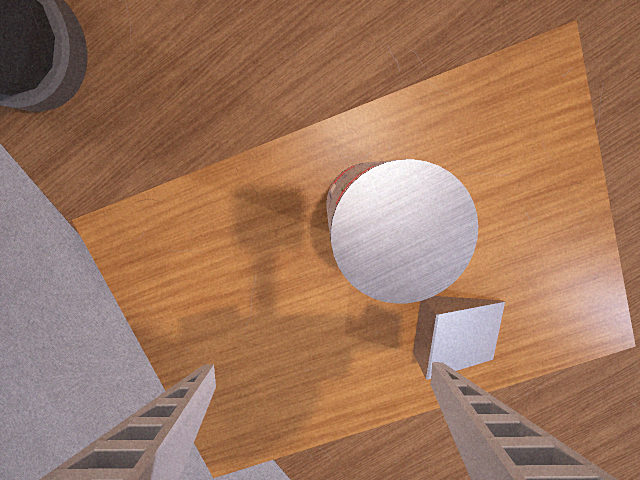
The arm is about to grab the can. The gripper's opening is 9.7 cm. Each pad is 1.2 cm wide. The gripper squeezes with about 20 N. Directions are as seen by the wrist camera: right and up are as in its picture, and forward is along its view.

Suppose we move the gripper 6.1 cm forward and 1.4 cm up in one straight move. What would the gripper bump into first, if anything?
Nothing

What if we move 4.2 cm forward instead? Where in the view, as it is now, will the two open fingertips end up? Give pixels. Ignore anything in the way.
(238, 345) and (406, 344)

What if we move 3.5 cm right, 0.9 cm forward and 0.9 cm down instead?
(293, 387) and (498, 385)
